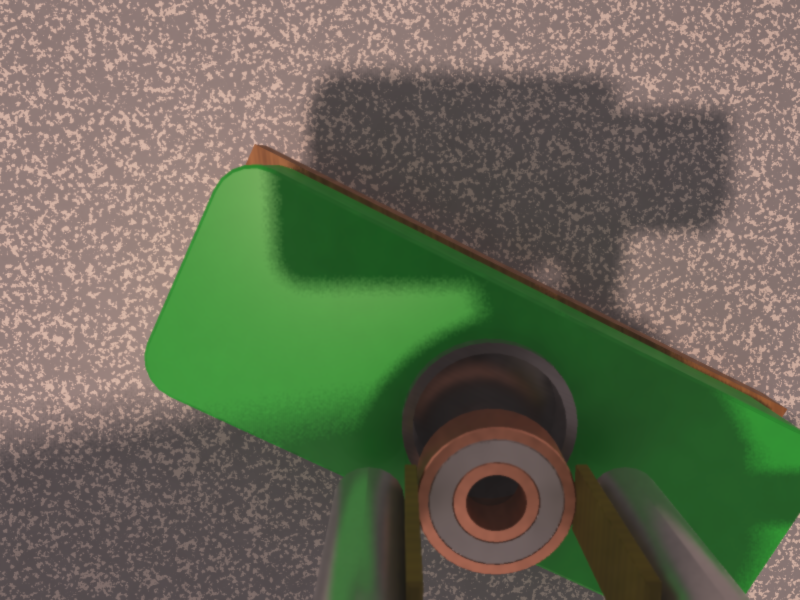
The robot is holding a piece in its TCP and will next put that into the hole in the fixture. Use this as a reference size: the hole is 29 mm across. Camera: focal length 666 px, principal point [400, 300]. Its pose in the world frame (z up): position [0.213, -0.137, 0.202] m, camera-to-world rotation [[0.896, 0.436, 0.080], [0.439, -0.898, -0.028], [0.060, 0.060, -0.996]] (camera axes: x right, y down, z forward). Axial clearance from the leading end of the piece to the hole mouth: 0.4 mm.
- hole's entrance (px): [489, 427]
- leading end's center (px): [490, 479]
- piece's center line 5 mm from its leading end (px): [493, 491]
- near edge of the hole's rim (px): [468, 356]
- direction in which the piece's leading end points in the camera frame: [0.02, -0.19, 0.98]
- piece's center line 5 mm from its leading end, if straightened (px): [494, 491]
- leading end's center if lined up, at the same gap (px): [489, 428]
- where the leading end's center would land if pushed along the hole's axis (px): [490, 478]
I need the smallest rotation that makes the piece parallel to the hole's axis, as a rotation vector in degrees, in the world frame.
[0, 1, 0]
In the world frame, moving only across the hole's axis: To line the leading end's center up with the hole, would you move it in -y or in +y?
+y
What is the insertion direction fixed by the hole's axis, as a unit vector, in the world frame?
[0.00, 0.15, -0.99]
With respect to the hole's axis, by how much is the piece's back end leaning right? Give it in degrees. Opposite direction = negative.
-1
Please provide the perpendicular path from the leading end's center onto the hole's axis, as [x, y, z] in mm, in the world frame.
[-4.9, 9.0, 1.4]
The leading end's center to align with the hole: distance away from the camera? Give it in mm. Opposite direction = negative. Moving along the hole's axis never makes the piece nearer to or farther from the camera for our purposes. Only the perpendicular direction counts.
-10.0
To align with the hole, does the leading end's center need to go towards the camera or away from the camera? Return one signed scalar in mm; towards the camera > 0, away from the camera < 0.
10.0
